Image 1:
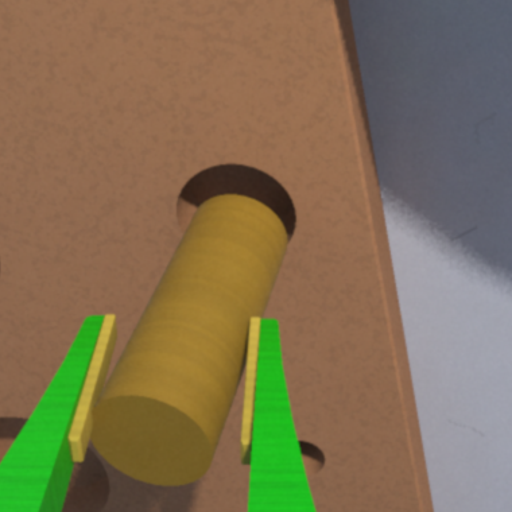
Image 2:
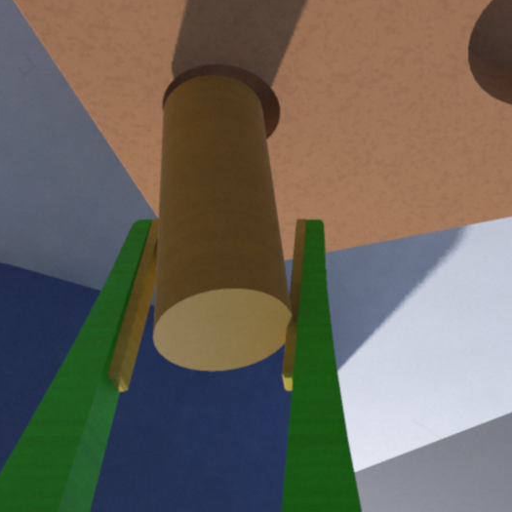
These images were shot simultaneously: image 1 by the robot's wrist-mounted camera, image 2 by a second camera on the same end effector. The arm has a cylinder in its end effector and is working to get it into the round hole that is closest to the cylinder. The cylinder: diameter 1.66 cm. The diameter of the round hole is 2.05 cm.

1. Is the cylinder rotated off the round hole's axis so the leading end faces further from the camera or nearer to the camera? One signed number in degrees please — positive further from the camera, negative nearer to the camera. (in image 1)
-4.3

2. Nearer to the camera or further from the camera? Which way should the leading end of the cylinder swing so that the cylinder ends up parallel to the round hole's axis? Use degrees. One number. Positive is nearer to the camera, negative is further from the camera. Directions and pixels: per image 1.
-4.3

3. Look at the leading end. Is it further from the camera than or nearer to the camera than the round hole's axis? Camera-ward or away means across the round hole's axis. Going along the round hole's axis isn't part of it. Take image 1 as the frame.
further

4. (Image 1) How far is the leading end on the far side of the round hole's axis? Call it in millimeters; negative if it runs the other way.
2

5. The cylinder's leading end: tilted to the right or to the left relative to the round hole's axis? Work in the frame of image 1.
right

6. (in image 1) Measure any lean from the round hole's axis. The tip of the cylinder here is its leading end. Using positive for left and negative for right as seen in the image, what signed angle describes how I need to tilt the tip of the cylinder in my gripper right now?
6.5°
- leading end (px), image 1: (239, 236)
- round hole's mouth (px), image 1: (236, 216)
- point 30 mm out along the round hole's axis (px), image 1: (206, 333)
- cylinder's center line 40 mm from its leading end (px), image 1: (159, 418)
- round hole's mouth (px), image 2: (222, 111)
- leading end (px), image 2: (213, 115)
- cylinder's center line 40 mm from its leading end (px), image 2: (223, 305)
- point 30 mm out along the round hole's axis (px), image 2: (205, 244)
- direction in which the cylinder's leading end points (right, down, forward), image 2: [-0.21, -0.64, 0.74]
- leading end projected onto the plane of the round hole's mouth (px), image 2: (215, 103)
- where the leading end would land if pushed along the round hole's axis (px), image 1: (241, 225)

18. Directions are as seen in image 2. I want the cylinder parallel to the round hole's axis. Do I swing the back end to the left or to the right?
left

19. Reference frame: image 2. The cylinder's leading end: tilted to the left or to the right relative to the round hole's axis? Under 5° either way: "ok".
left
